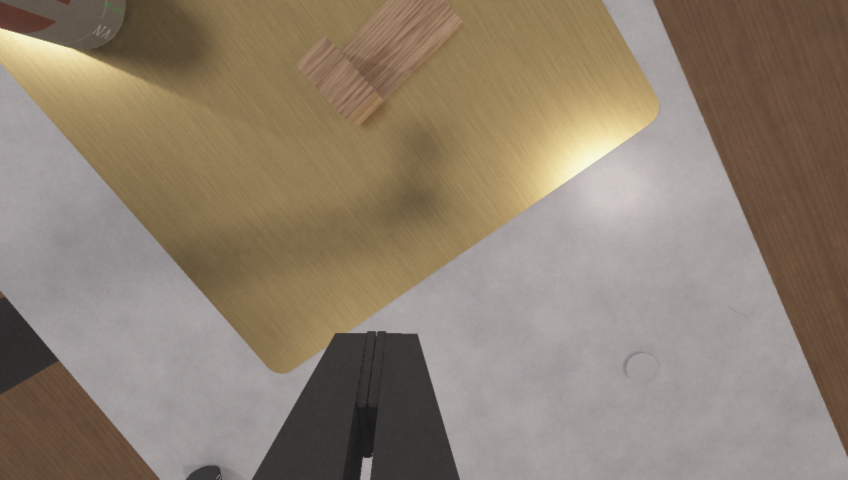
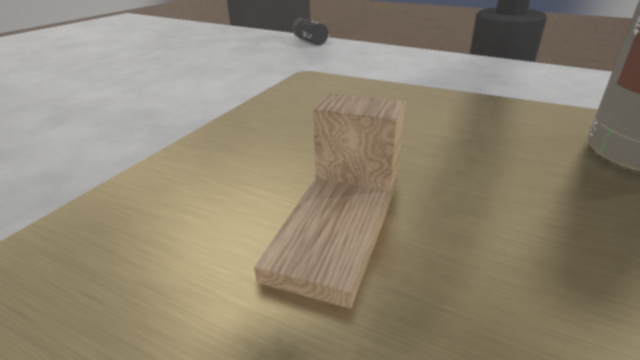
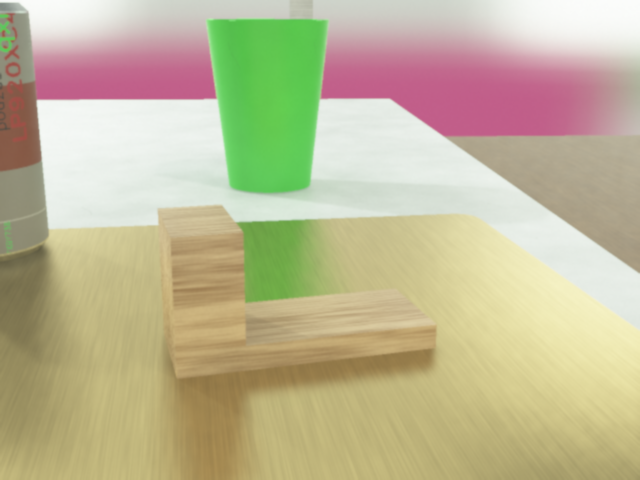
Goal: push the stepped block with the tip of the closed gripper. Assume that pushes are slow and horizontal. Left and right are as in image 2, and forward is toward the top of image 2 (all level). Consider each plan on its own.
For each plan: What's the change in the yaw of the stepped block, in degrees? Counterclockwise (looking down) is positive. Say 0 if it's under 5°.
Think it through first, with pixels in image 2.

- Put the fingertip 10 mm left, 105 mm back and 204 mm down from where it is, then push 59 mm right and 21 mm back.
Center of mass: (349, 175)
Path: (184, 232) to (309, 262)
Looking along the push, its line passes 54 mm right of the center of mass.
Pushing on the right turns it counterclockwise.
Answer: 25

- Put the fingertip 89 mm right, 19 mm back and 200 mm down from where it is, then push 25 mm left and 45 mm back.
Center of mass: (349, 175)
Path: (376, 137) to (340, 175)
Looking along the push, its line passes 9 mm right of the center of mass.
Pushing on the right turns it counterclockwise.
Answer: 15

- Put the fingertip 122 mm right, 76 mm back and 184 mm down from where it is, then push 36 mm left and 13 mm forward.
Center of mass: (349, 175)
Path: (458, 159) to (381, 148)
Looking along the push, its line passes 17 mm right of the center of mass.
Pushing on the right turns it counterclockwise.
Answer: 32

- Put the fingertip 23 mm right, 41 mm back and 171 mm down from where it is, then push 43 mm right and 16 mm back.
Center of mass: (349, 175)
Path: (263, 110) to (343, 120)
Looking along the push, its line passes 17 mm left of the center of mass.
Pushing on the left turns it clockwise.
Answer: -22

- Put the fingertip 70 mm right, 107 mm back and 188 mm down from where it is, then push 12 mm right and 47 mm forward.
Center of mass: (349, 175)
Path: (358, 204) to (373, 152)
Looking along the push, its line passes 10 mm right of the center of mass.
Pushing on the right turns it counterclockwise.
Answer: 30

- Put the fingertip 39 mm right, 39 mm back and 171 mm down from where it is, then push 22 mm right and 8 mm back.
Center of mass: (349, 175)
Path: (293, 109) to (332, 114)
Looking along the push, its line passes 24 mm left of the center of mass.
Pushing on the left turns it clockwise.
Answer: -15

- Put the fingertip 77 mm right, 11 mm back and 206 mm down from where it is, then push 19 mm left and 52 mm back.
Center of mass: (349, 175)
Path: (356, 141) to (328, 184)
Looking along the push, its line passes 14 mm right of the center of mass.
Pushing on the right turns it counterclockwise.
Answer: 27
